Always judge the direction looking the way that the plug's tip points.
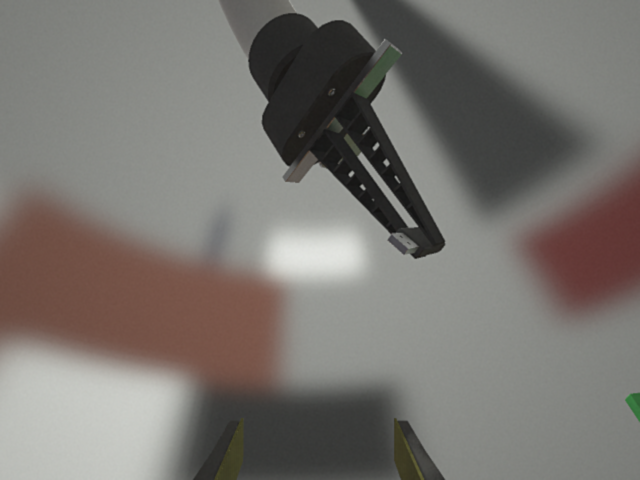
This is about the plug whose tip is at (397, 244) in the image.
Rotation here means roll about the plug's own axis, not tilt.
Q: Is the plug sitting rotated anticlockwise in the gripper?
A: no
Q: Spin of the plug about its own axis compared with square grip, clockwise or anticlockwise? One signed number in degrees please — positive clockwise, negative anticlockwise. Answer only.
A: 14
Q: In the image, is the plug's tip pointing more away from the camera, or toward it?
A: toward
